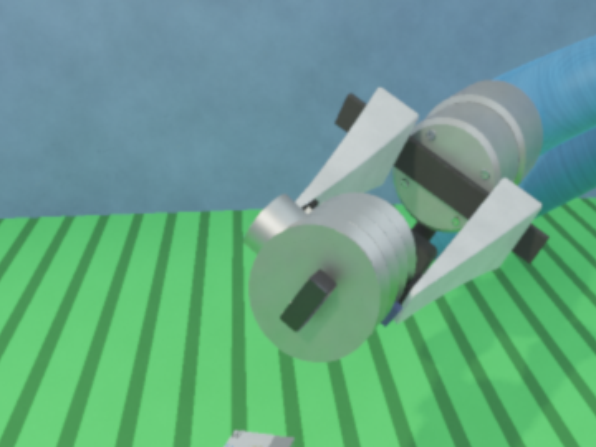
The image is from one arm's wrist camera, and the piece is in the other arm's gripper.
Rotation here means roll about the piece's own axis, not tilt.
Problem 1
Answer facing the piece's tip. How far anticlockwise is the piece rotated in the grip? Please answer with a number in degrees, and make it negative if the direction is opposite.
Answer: -8
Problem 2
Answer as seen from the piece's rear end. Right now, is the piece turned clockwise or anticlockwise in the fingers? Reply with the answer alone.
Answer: Anticlockwise
